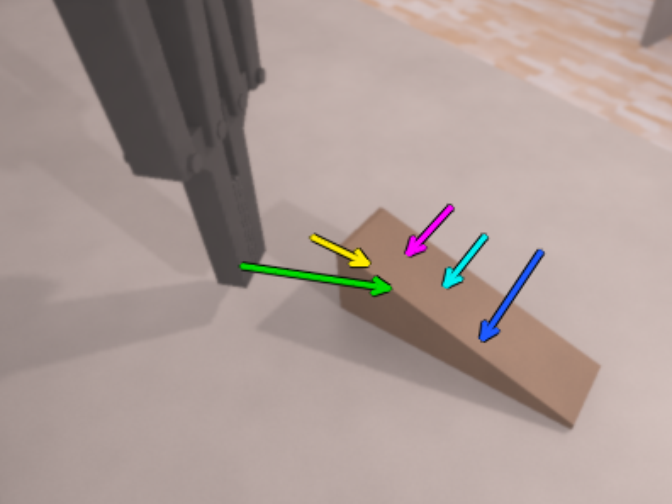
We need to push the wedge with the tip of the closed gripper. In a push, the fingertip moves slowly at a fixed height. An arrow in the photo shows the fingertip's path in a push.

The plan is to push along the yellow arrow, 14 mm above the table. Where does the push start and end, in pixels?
From [313, 237] to [366, 263]

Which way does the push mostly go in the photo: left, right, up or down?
right

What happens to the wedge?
It slides along with almost no turn.
